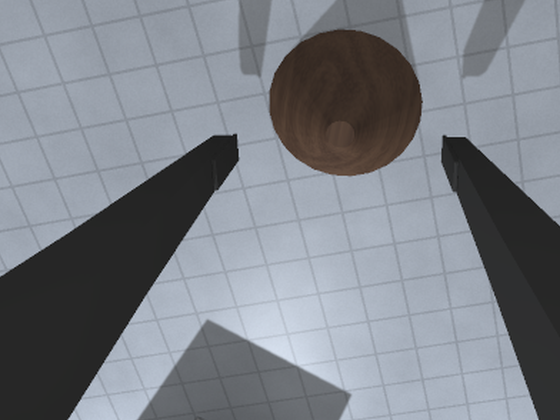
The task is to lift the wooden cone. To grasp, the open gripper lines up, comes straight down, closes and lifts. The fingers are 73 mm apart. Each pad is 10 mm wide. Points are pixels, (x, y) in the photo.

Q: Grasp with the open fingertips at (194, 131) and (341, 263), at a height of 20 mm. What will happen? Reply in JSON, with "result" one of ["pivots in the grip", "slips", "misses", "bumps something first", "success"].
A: {"result": "misses"}
